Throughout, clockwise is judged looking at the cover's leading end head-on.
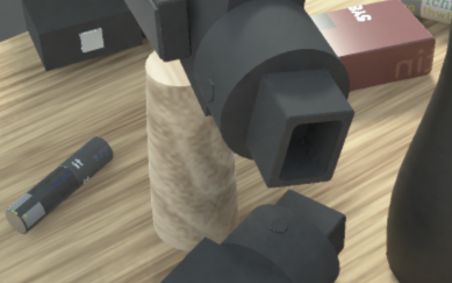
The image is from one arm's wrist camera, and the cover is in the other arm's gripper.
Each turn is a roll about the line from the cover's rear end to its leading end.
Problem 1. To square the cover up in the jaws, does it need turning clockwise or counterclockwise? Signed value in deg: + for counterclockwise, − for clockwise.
11
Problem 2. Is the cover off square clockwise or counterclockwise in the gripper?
Clockwise
